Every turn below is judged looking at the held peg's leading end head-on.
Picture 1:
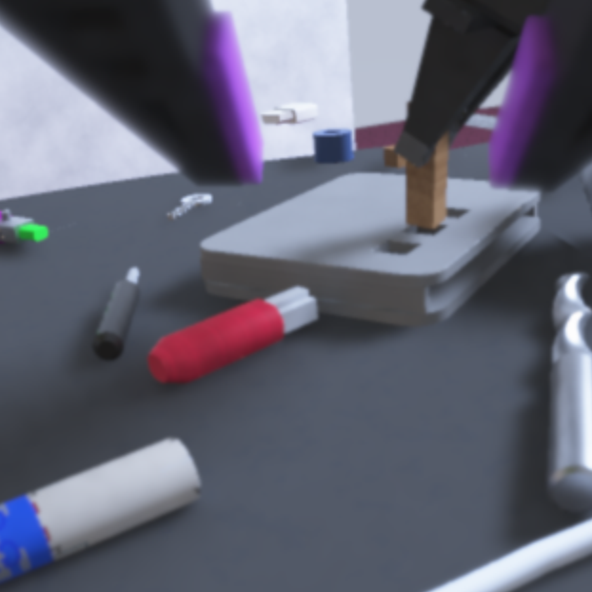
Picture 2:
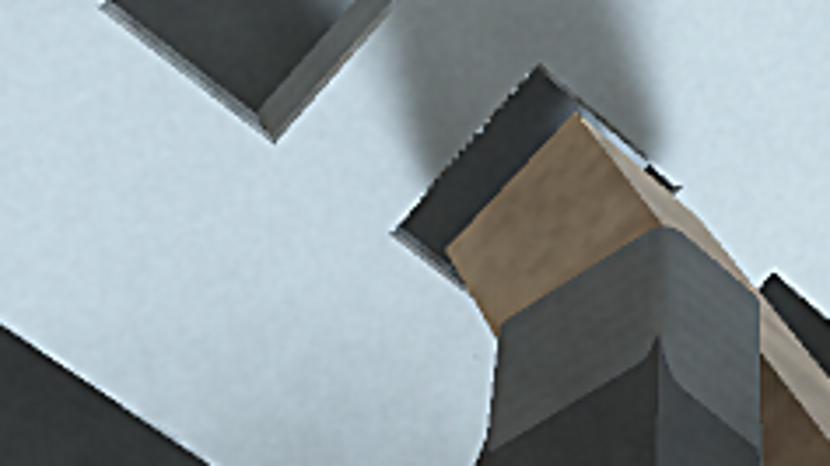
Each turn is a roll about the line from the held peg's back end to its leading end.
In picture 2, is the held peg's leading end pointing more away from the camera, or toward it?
away
